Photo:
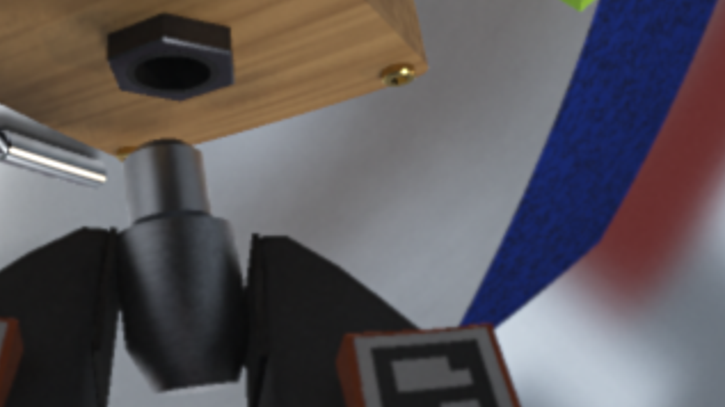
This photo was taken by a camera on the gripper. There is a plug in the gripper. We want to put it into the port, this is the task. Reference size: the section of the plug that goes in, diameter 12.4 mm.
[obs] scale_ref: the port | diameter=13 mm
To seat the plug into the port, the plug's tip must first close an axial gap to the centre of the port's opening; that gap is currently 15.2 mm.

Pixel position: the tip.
(161, 150)

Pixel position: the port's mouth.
(172, 73)

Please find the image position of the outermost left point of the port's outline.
(133, 73)

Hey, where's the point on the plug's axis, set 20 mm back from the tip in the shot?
(178, 273)

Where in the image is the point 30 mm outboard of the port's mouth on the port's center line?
(173, 247)

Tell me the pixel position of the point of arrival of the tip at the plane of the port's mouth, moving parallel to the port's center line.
(161, 63)

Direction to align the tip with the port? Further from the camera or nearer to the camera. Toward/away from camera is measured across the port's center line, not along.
Further

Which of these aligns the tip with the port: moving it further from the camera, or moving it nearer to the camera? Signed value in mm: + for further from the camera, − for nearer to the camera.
3.6

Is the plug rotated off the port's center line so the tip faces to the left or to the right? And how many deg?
7° left

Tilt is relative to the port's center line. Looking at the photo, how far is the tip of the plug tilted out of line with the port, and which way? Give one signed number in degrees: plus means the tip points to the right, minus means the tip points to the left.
-7°

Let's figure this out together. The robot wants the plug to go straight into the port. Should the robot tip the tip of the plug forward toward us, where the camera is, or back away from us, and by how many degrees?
Forward toward us, 2 degrees.

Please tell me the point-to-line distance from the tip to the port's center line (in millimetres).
4.0
